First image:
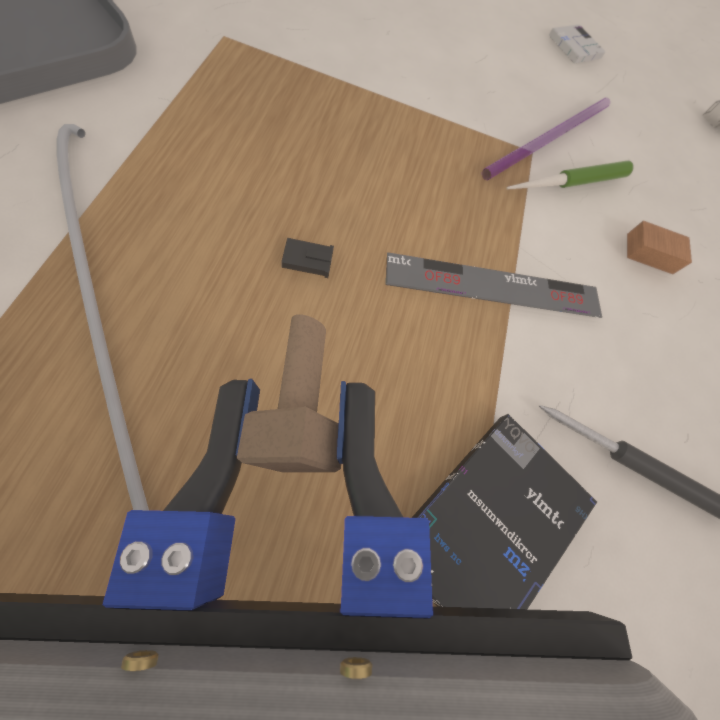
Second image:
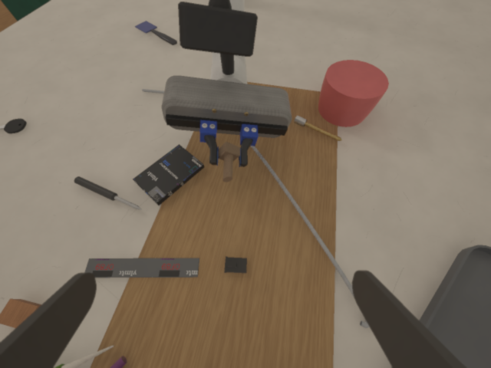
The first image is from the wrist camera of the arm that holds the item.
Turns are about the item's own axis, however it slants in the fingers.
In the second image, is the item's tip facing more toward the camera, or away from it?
Toward

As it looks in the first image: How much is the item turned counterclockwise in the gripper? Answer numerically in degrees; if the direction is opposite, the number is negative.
25.3

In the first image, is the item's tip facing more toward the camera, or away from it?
Away

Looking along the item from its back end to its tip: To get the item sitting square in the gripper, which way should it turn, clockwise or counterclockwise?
Clockwise

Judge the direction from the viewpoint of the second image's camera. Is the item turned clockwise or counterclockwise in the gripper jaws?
Clockwise
